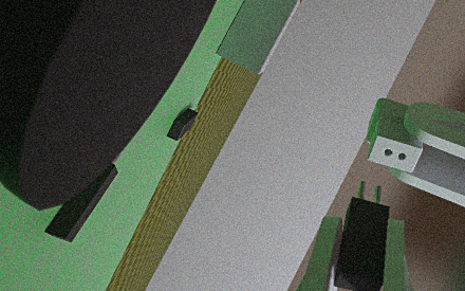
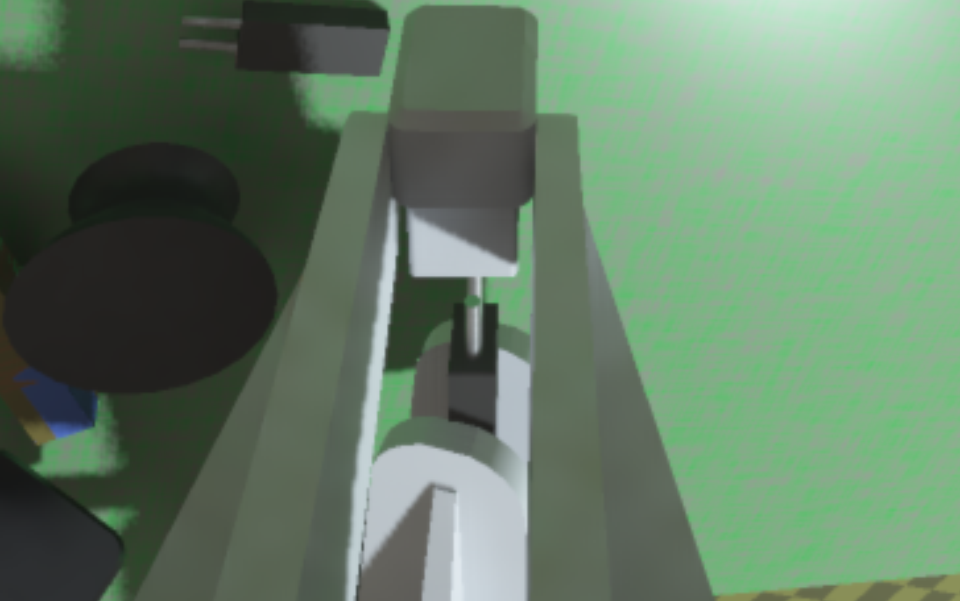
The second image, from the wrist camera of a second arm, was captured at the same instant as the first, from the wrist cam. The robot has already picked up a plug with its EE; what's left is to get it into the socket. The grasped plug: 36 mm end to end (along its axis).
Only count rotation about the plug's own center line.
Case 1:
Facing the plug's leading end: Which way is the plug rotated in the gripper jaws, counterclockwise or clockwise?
Counterclockwise
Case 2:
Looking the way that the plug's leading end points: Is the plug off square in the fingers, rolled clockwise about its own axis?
Yes
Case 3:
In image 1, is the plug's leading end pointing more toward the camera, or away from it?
Away
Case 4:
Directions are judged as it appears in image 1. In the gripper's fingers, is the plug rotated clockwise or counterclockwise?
Clockwise
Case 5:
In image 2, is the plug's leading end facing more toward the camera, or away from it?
Toward
